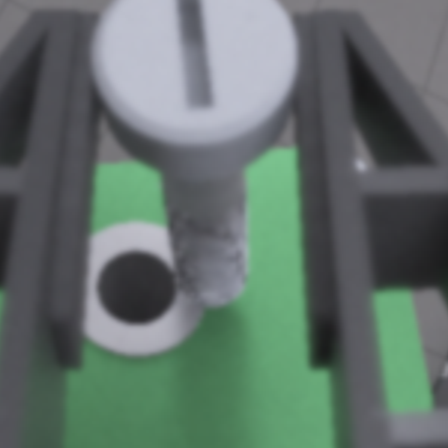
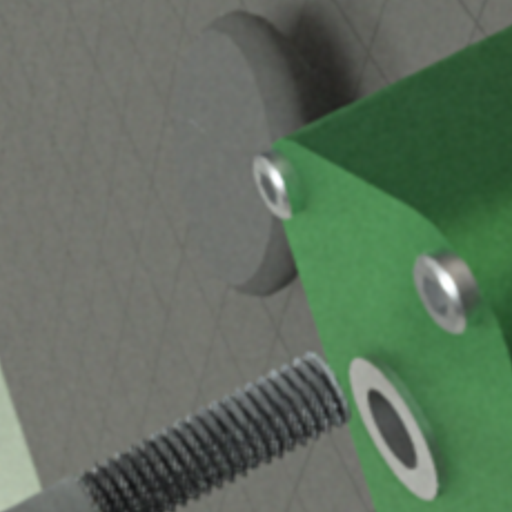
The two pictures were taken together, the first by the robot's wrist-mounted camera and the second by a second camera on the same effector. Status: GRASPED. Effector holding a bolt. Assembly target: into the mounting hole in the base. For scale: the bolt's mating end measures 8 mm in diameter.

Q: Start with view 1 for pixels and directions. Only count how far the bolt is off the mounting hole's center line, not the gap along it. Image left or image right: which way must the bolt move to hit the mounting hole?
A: Image left
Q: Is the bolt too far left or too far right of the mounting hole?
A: right
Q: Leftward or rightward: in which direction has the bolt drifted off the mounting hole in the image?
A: Rightward
